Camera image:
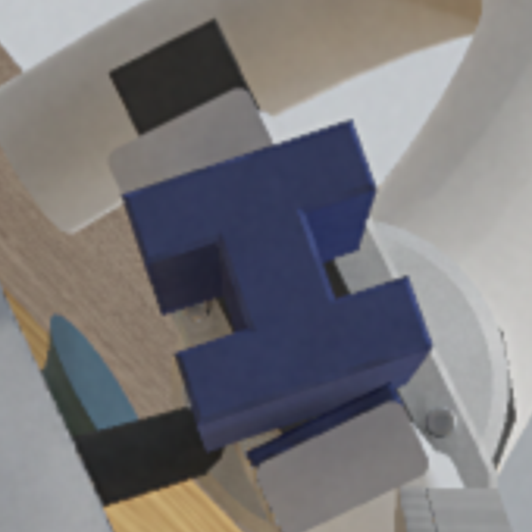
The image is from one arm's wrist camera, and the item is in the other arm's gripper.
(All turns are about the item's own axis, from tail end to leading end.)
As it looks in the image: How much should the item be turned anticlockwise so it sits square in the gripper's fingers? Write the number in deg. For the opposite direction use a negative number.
7
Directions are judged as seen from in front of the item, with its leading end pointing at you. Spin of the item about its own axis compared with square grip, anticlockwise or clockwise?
clockwise
